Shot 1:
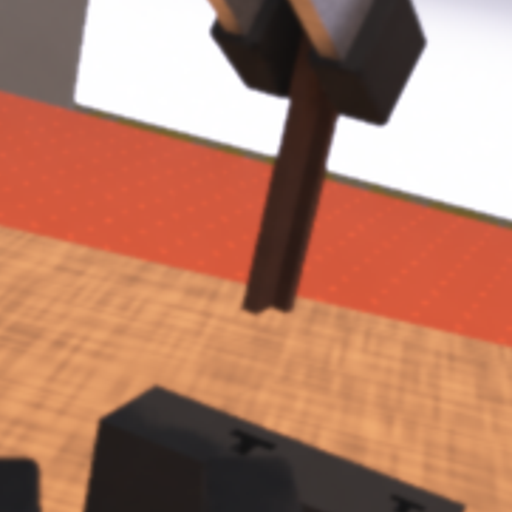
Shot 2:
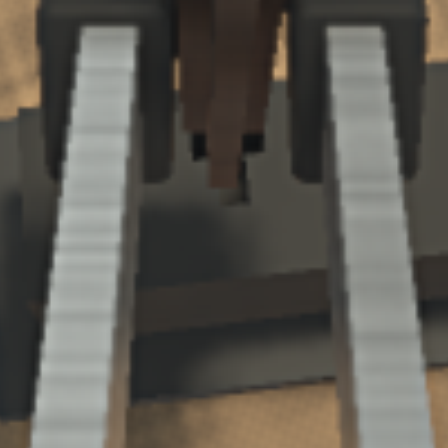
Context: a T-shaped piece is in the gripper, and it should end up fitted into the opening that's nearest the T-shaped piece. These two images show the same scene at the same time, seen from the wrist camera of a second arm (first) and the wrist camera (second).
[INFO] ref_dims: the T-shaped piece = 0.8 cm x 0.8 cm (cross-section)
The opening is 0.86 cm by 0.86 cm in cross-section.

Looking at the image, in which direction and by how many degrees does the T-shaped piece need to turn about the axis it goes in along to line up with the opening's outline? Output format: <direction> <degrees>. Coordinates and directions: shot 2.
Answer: counterclockwise 7
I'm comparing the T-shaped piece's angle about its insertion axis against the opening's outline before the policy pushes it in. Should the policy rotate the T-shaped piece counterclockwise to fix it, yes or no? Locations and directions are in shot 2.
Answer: Yes.
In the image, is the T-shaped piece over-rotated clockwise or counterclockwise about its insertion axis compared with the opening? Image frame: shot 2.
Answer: clockwise
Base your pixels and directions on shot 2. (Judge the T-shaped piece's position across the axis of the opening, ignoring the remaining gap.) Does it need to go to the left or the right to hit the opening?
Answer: right
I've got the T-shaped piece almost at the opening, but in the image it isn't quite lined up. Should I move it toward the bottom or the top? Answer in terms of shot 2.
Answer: top
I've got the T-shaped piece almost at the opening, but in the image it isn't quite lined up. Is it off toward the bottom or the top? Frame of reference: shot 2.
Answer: bottom
